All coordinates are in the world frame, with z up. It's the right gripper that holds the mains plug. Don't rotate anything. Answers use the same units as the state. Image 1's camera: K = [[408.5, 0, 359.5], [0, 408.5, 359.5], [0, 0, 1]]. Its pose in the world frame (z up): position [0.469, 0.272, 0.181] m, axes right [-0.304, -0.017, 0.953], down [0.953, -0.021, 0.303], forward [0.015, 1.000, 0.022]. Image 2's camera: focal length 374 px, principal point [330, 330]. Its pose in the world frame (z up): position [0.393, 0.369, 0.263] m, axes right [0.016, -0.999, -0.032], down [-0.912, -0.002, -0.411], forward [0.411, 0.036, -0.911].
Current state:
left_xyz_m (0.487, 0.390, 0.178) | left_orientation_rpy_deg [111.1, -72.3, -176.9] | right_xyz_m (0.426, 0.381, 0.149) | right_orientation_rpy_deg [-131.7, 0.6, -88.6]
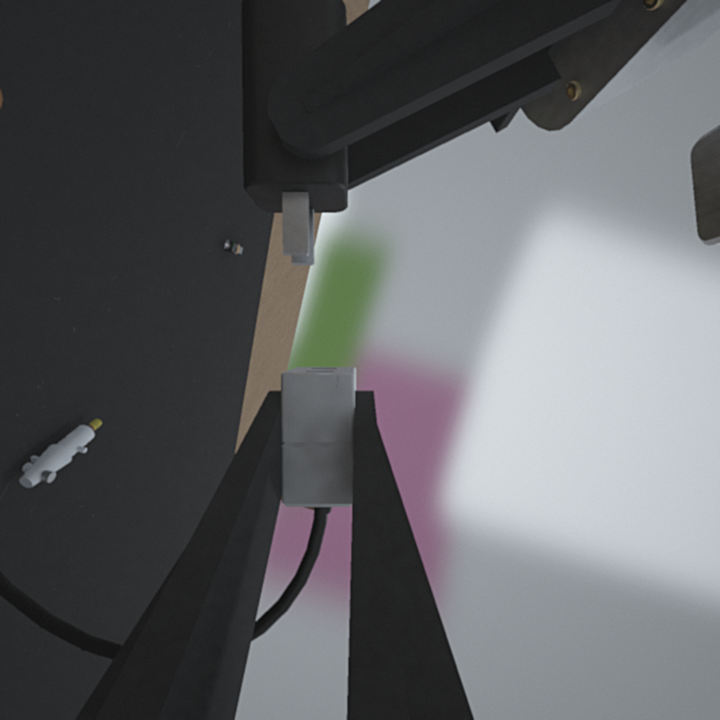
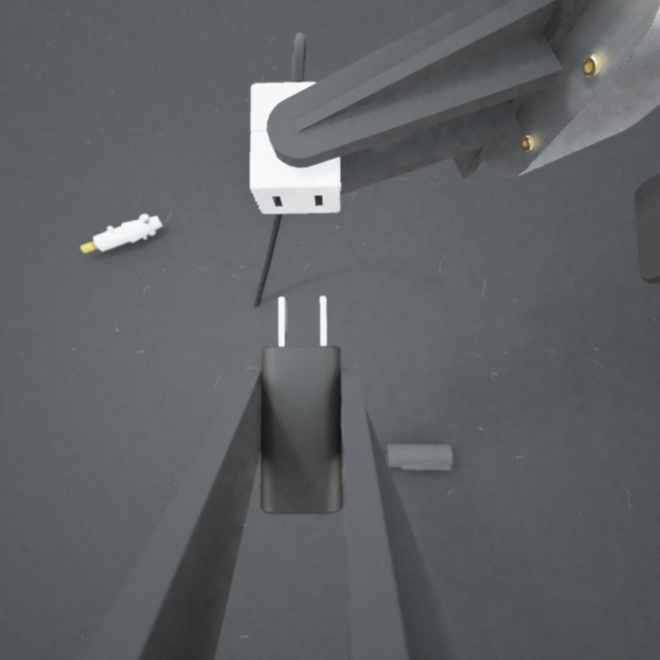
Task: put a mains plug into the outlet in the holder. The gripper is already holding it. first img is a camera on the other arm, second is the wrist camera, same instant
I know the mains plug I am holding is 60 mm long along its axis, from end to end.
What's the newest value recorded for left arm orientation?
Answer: [111.1, -72.3, -176.9]

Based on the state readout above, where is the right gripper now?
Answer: (0.426, 0.381, 0.149)
